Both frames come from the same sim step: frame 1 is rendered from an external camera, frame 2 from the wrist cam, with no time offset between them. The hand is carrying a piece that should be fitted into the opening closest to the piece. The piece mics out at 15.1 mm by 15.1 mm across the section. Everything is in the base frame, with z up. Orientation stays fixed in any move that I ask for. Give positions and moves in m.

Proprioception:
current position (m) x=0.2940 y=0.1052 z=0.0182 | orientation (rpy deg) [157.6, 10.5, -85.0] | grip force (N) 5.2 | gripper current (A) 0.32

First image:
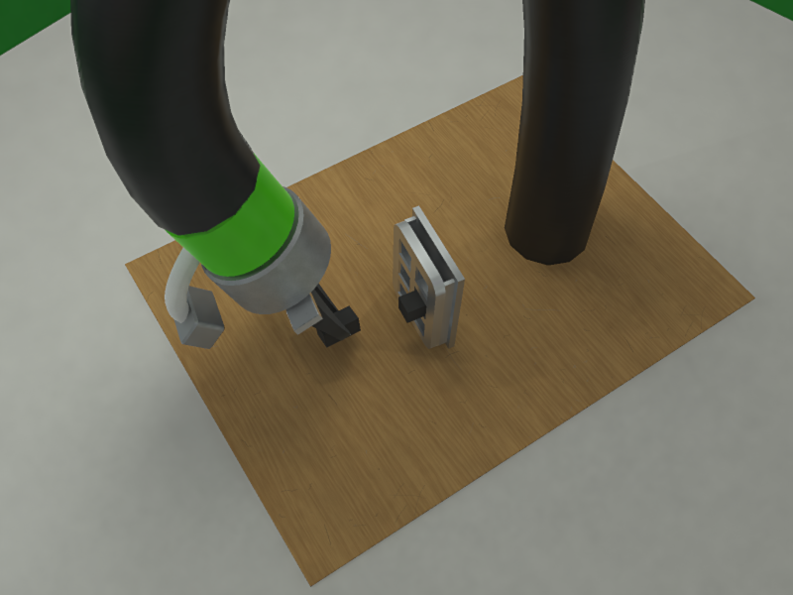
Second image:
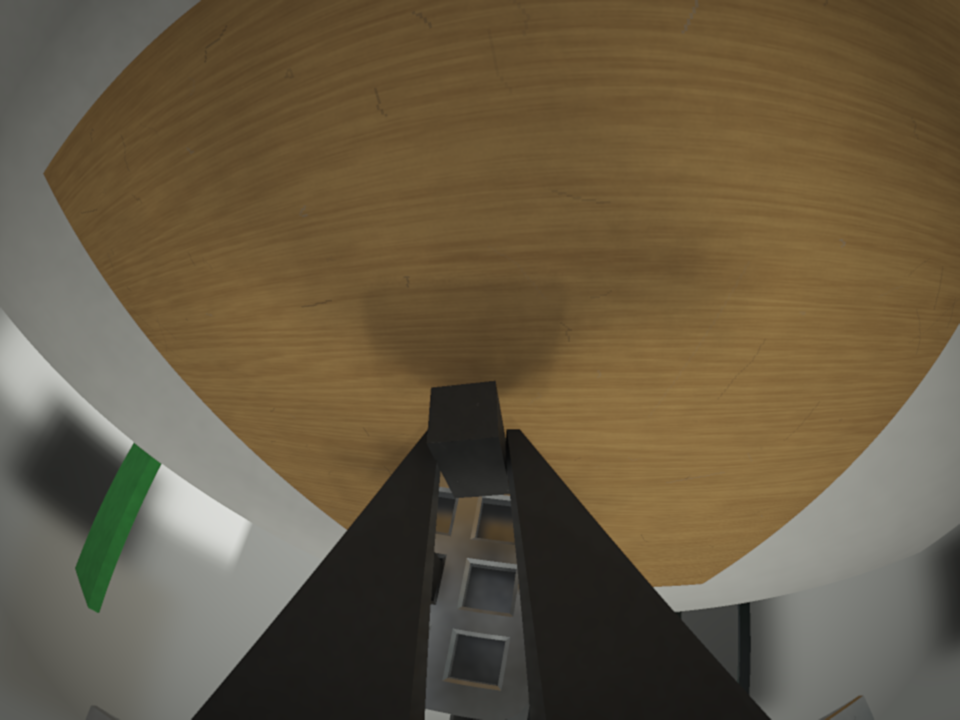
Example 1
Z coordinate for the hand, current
0.0182
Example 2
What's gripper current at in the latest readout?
0.32 A
